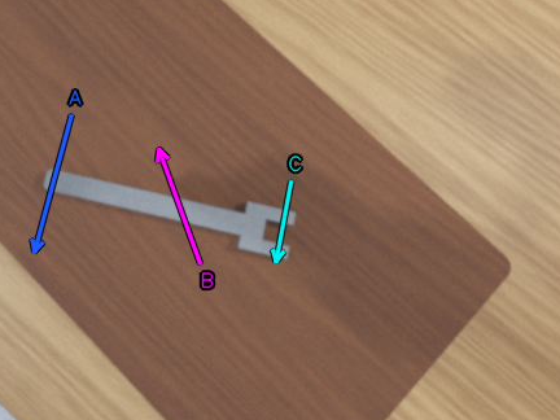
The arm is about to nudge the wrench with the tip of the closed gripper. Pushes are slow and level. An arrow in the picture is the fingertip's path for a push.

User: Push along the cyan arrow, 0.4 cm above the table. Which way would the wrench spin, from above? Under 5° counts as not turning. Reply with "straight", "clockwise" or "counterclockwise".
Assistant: clockwise
